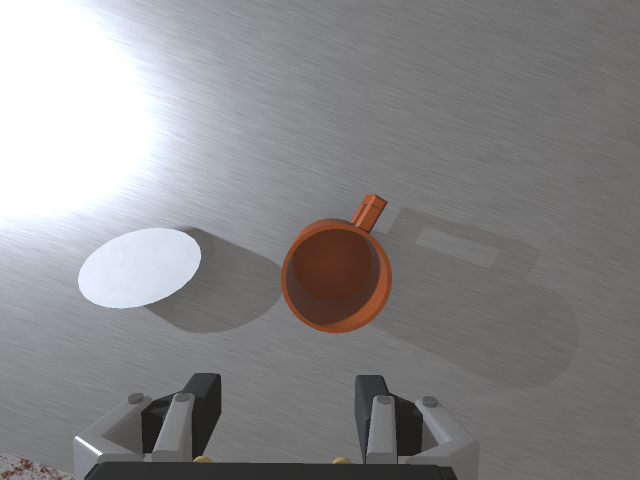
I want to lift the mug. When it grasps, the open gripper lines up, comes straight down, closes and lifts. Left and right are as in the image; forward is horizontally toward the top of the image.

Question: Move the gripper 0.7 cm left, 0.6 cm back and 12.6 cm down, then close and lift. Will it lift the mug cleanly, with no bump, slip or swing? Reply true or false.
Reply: false

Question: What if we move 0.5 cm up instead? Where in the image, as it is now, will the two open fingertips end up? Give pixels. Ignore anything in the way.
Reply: (218, 400) and (356, 402)

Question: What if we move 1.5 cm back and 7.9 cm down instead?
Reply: (256, 350) and (341, 351)

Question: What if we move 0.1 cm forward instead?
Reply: (221, 391) and (354, 393)

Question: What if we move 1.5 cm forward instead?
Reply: (220, 356) and (355, 358)

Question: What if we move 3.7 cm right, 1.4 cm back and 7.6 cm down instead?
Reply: (318, 349) and (404, 350)

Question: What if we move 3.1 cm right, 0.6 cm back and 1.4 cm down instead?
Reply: (303, 390) and (423, 391)

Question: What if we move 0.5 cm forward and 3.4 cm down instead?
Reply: (239, 346) and (347, 348)

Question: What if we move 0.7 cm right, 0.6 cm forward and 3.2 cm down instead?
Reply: (254, 346) and (363, 347)
